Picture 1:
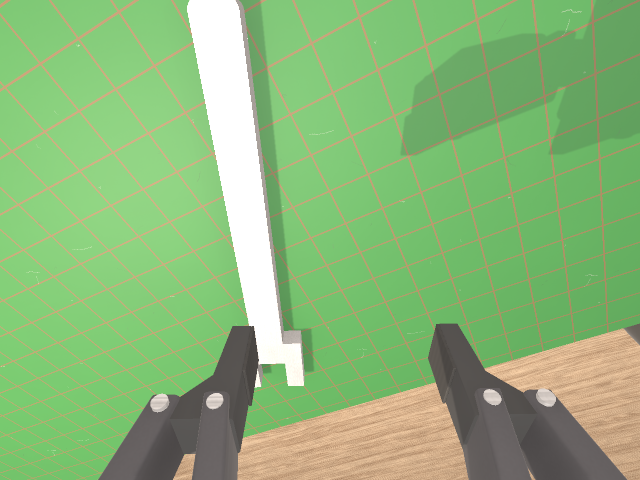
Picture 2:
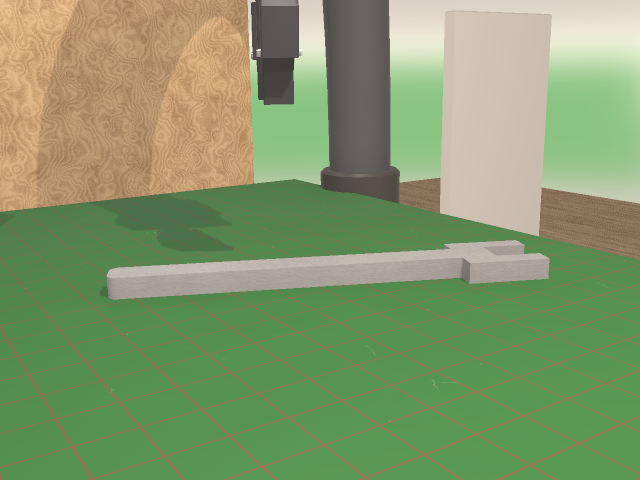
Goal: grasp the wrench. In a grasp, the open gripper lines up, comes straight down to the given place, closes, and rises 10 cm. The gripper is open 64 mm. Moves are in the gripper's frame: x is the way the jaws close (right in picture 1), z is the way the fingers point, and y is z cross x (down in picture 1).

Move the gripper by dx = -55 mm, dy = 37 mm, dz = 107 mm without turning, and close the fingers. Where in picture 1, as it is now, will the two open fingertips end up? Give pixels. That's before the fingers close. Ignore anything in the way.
[201, 257] and [296, 256]

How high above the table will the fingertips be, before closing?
4 mm

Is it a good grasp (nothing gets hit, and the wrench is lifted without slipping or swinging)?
Yes.
